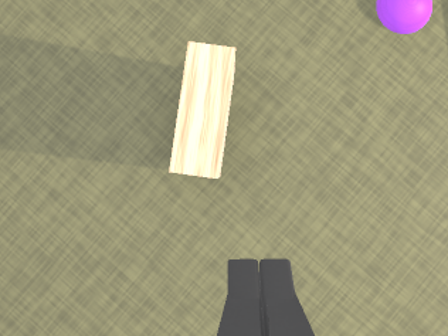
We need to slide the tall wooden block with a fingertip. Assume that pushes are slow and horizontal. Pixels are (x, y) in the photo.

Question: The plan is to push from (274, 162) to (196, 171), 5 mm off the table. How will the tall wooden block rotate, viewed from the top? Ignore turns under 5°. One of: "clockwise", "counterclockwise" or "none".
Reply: clockwise
